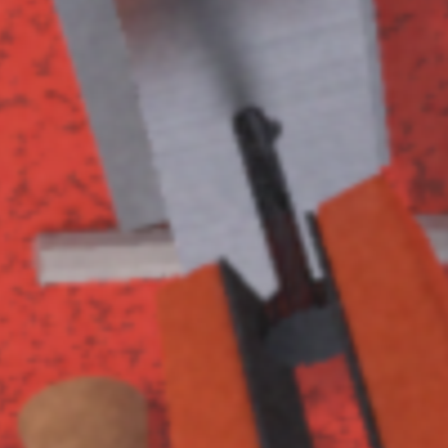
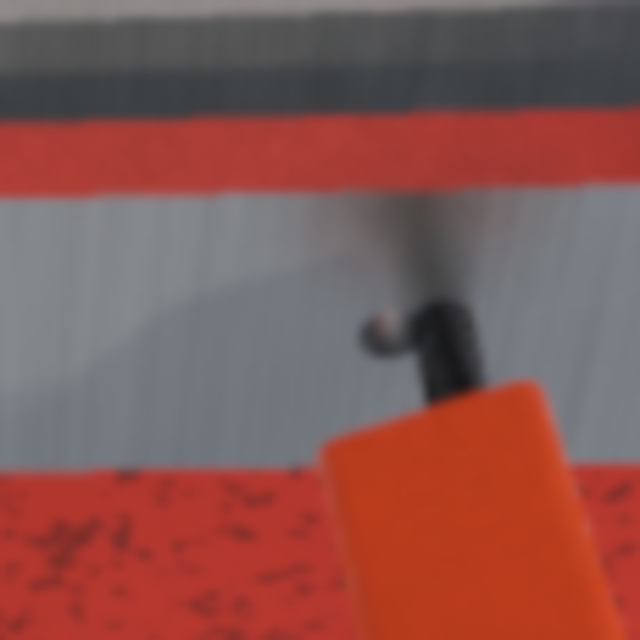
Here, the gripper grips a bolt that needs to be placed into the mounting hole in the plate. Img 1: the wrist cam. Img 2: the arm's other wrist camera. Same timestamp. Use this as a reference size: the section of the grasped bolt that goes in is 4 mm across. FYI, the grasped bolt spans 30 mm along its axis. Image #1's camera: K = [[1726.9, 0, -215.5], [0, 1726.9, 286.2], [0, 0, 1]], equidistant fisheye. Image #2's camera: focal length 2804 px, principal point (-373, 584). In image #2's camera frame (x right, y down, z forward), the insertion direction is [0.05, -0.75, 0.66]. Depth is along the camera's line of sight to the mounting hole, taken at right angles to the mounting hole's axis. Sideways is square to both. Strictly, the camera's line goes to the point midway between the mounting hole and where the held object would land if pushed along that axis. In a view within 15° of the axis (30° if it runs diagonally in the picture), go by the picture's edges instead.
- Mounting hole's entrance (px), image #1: (263, 131)
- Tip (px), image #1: (248, 118)
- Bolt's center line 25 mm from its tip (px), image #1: (301, 299)
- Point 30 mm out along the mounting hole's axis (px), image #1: (331, 349)
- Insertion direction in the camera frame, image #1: [-0.04, -0.76, 0.65]
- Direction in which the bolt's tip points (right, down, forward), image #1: [-0.04, -0.77, 0.64]
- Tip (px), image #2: (441, 320)
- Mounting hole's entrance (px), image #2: (392, 335)
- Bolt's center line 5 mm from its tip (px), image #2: (451, 373)
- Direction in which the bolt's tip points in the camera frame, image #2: [0.07, -0.74, 0.67]
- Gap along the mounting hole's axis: 0.2 mm
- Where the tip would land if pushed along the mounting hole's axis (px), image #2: (441, 318)
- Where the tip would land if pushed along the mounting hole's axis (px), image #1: (247, 116)

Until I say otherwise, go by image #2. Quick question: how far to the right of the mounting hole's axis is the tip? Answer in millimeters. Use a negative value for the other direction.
3.2

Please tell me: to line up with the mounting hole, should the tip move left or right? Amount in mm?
Left, 3.2 mm

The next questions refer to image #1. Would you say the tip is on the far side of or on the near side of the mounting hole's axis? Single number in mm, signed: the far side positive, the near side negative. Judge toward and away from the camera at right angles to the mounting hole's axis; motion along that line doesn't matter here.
-3.0

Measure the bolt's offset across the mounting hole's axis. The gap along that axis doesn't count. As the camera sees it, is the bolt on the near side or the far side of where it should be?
the near side
